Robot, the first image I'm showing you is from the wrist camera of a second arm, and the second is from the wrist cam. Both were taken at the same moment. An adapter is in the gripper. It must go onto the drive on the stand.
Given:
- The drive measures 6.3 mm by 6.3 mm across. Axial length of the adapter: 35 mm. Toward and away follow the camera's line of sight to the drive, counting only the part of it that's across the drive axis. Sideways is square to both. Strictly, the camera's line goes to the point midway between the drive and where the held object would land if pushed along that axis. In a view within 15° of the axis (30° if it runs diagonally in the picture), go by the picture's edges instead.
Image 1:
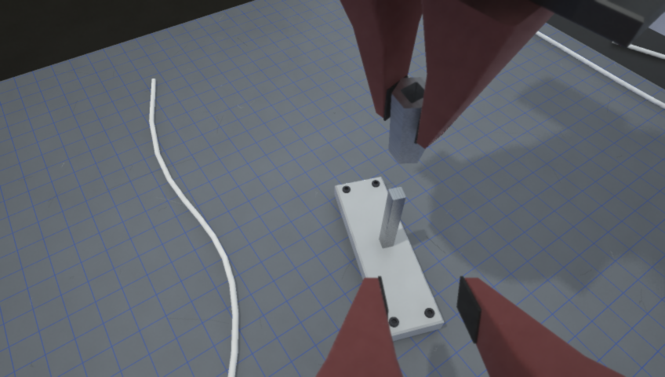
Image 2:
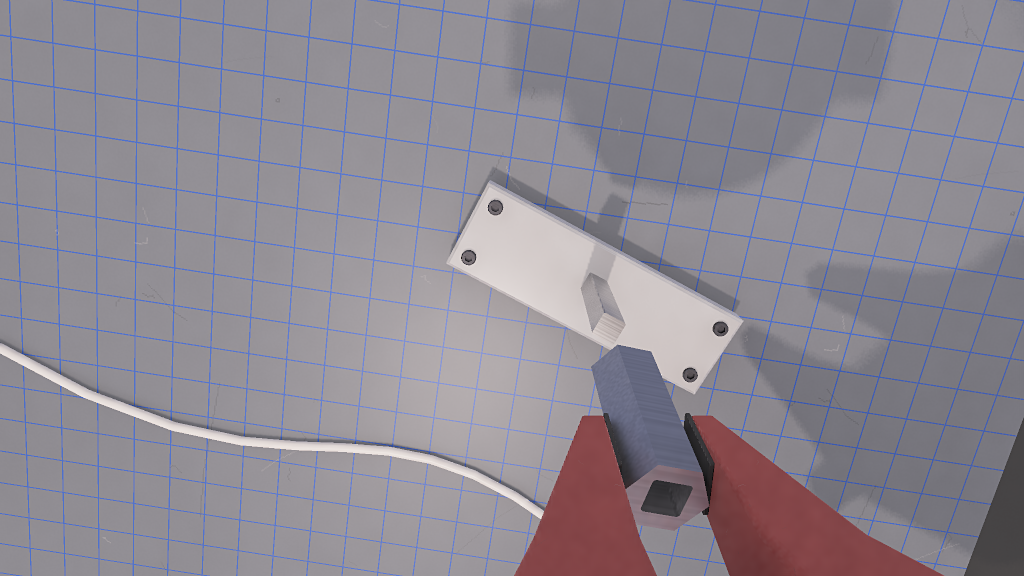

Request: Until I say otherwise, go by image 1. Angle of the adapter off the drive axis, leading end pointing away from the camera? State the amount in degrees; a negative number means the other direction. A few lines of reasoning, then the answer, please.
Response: If it were straight, the adapter would be seen about 44° from end-on
It's seen about 32° from end-on
Its rear end leans 44 - 32 = 12° closer to the camera, so its leading end points farther from the camera
Answer: 12
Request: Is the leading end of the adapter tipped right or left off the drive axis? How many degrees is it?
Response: Right, 3°
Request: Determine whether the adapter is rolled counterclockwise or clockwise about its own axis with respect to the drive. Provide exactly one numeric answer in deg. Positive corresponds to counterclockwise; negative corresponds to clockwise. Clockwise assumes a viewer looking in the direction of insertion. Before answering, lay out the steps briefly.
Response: Across its leading end, its midline runs from (393, 157) to (420, 142)
Matched to the drive, that would run from (391, 154) to (421, 145)
So it's rolled about 14° counterclockwise
Answer: 14
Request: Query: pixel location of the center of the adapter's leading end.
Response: (406, 150)
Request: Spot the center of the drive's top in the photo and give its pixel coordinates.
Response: (397, 193)
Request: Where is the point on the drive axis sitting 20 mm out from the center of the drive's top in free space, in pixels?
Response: (403, 163)
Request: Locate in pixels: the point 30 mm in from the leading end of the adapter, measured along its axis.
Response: (412, 102)
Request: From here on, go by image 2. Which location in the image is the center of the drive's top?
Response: (608, 328)
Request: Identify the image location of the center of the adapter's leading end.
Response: (624, 372)
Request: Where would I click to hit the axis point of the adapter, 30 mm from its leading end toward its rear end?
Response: (658, 474)
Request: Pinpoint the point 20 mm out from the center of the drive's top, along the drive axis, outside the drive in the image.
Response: (619, 357)
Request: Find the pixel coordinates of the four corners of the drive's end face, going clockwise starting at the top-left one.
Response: (604, 312), (626, 323), (613, 344), (591, 333)
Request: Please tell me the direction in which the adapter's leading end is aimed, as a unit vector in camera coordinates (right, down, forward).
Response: [-0.03, -0.43, 0.90]
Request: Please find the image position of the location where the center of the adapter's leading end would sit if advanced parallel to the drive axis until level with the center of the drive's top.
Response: (609, 328)
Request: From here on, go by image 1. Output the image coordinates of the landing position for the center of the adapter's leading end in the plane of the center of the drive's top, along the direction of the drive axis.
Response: (397, 193)
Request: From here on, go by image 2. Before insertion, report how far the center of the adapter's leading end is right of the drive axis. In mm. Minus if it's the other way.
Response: 0.0
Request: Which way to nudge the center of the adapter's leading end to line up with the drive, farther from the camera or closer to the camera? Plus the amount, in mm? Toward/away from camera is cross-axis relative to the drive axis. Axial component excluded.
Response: Closer, 0.1 mm
